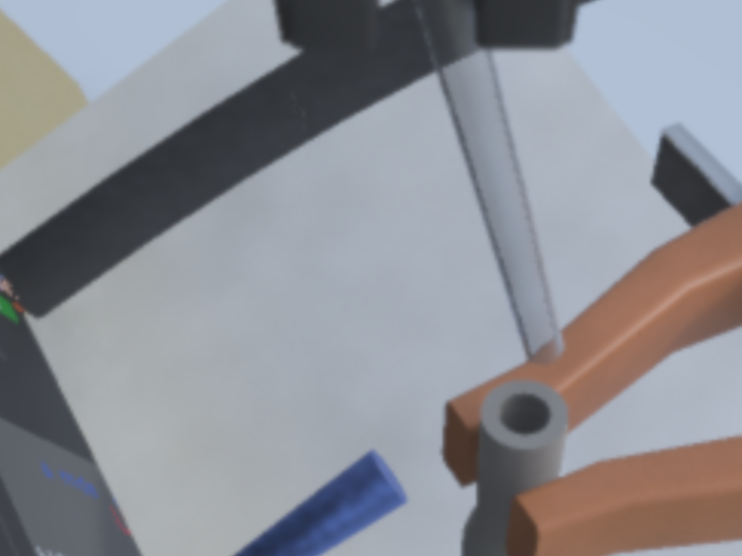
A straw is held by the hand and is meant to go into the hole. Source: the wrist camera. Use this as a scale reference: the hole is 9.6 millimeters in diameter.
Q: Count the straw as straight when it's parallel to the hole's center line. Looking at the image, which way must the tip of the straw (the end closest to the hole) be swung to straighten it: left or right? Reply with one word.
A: left

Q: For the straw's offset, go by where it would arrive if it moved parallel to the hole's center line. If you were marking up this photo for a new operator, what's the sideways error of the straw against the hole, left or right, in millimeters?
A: Right, 2.1 mm

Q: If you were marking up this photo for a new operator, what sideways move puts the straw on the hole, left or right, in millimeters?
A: Left, 2.1 mm

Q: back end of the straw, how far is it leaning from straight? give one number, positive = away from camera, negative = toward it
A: -19°
